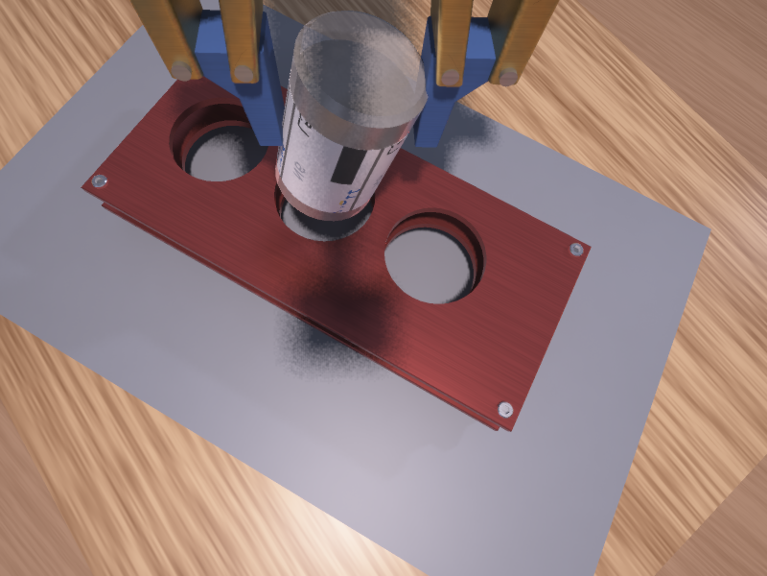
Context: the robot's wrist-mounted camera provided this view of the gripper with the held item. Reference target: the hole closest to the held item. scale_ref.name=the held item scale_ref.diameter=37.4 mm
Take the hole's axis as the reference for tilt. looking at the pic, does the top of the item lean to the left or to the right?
right
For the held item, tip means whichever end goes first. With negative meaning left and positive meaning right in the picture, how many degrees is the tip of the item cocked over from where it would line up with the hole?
-14°
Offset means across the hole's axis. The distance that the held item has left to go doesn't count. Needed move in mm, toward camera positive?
1.2 mm
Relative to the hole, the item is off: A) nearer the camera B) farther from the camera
B
